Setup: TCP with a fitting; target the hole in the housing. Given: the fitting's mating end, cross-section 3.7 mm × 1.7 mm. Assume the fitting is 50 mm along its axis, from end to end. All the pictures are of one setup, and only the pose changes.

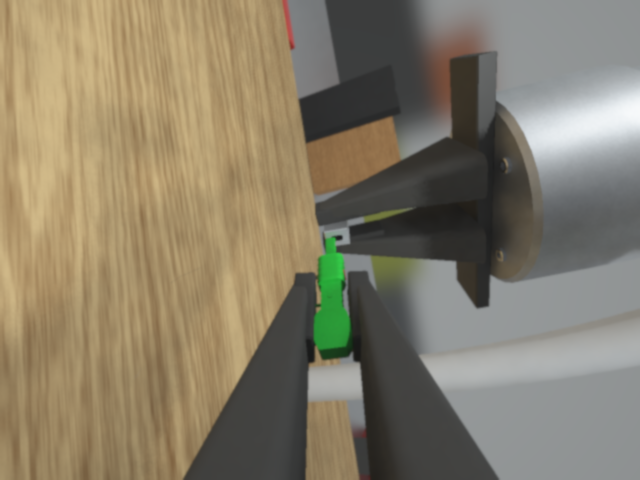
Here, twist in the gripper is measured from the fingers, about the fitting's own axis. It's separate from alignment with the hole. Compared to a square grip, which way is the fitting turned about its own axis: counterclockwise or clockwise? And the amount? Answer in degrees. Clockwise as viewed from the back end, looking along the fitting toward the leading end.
10° counterclockwise
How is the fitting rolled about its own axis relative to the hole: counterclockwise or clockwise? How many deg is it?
1° counterclockwise
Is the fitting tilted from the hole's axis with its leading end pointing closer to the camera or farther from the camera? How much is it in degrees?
6° closer
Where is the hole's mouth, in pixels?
[337, 238]

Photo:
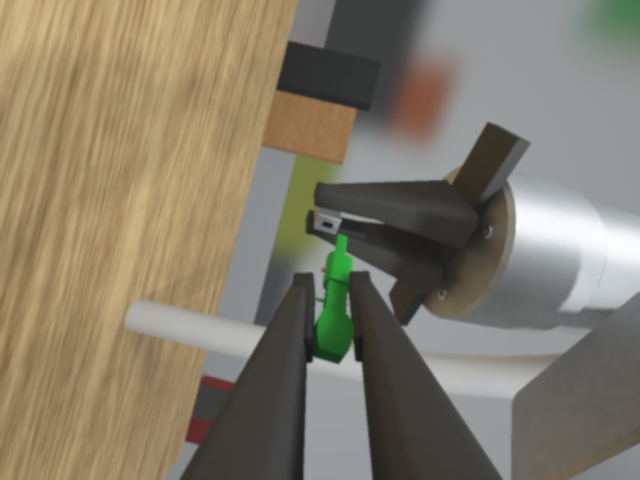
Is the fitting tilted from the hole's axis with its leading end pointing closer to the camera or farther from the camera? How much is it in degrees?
3° closer
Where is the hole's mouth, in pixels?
[327, 224]

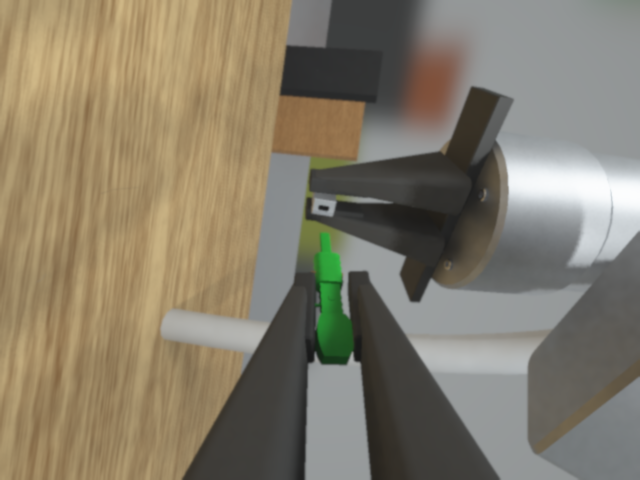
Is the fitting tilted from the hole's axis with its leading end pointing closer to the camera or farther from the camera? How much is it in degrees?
7° closer
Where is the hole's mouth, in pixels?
[323, 208]

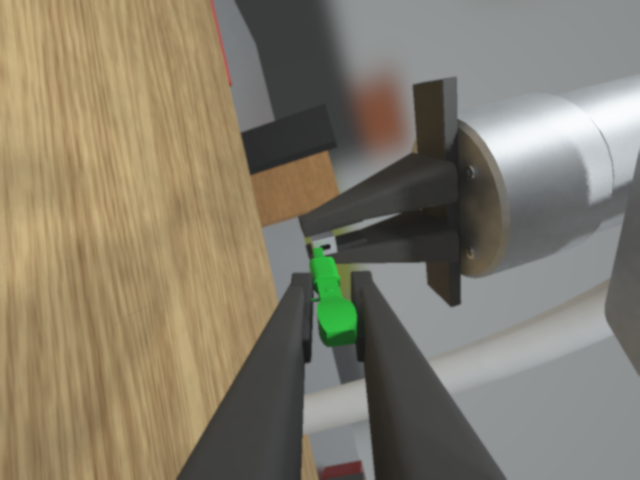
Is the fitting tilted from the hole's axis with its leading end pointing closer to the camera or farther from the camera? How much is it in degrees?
0°
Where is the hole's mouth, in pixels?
[325, 247]

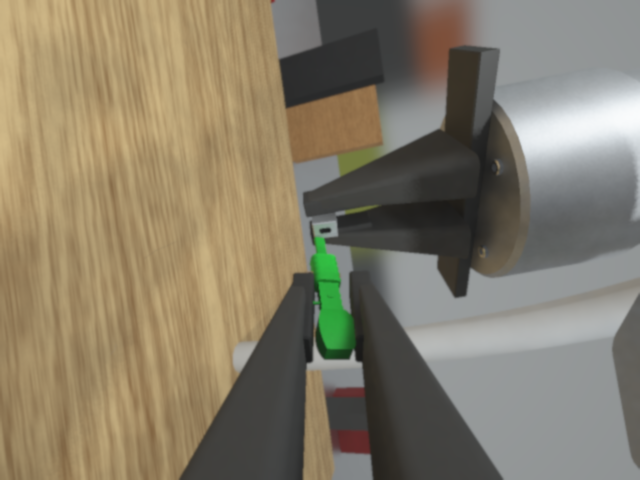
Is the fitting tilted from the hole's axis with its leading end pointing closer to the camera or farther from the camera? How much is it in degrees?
1° closer
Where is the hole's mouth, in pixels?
[325, 230]

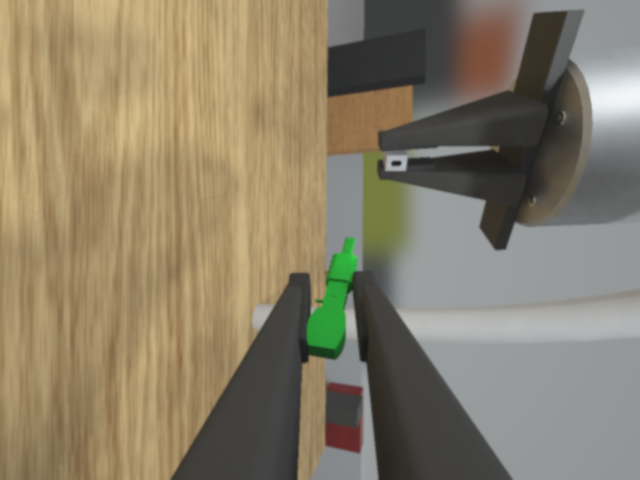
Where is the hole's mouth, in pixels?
[396, 163]

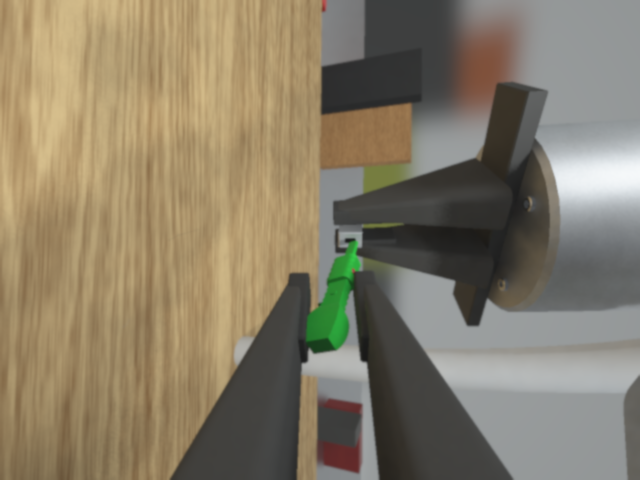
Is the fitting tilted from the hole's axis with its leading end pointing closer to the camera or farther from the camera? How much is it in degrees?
2° farther
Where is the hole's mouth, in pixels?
[350, 240]

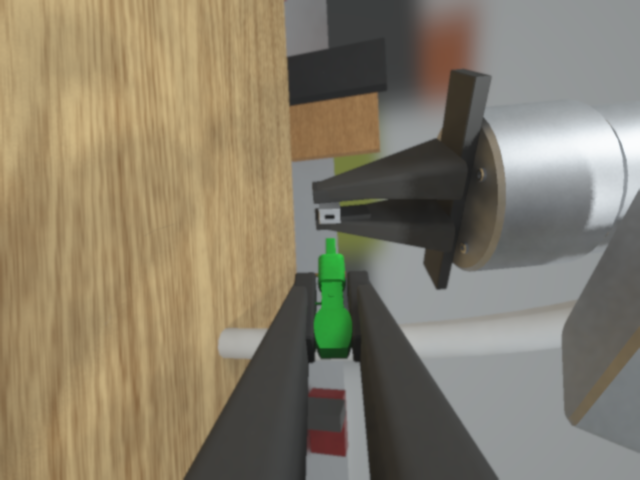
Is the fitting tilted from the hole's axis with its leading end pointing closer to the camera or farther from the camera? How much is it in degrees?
0°
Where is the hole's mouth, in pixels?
[329, 216]
